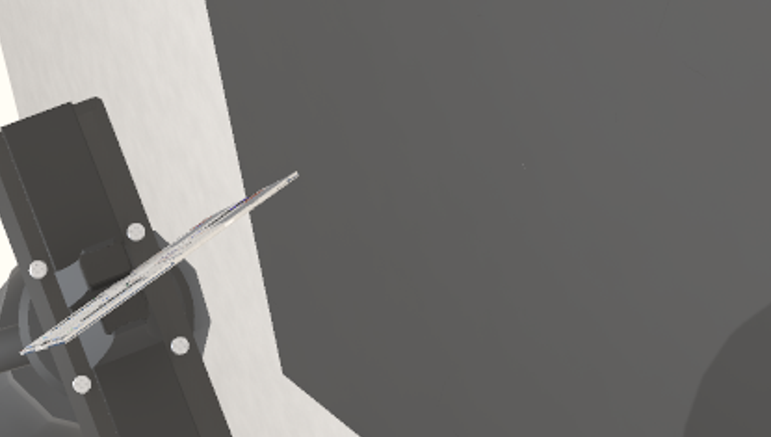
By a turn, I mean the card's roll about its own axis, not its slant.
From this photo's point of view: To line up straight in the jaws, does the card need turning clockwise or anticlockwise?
Clockwise
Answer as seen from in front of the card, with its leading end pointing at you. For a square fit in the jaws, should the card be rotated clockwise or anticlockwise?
Clockwise
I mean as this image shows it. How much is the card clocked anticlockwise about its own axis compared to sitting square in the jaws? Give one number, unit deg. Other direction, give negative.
15
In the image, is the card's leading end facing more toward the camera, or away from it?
Toward
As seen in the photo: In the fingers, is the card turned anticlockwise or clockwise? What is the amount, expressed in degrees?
15° anticlockwise
